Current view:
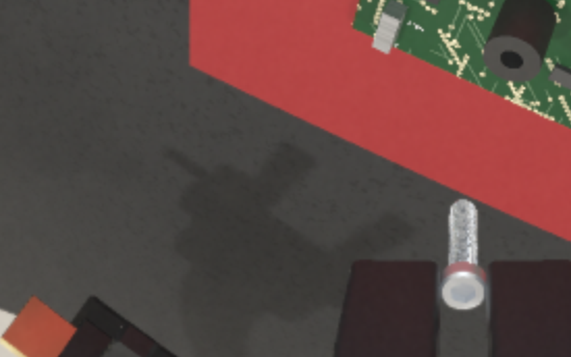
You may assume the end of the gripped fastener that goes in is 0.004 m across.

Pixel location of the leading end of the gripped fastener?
(463, 210)
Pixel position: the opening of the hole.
(511, 59)
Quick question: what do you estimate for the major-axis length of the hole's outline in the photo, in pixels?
24
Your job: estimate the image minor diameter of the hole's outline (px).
17
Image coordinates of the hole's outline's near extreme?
(514, 51)
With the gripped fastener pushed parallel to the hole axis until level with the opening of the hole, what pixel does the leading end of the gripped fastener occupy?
(519, 60)
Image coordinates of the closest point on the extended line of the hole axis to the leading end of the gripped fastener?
(453, 208)
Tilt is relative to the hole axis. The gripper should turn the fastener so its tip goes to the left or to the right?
So the tip goes to the right.
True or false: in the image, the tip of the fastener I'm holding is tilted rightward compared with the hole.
False
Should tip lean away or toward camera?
toward
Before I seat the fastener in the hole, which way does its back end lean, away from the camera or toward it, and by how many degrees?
Toward the camera, by 27 degrees.
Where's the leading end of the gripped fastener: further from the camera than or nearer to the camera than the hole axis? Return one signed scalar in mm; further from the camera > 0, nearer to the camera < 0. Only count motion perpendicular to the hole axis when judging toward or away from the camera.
-0.6
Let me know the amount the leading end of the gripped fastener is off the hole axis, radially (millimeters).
1.6
